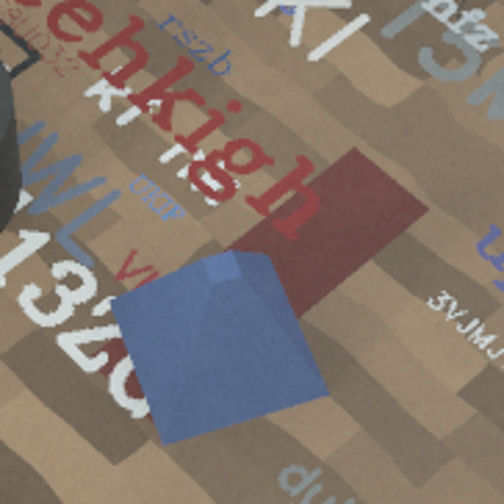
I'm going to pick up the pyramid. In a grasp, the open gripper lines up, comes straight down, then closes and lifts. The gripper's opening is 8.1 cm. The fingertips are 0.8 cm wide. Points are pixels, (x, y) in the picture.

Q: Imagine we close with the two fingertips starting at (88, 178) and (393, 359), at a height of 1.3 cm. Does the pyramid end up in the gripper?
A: No
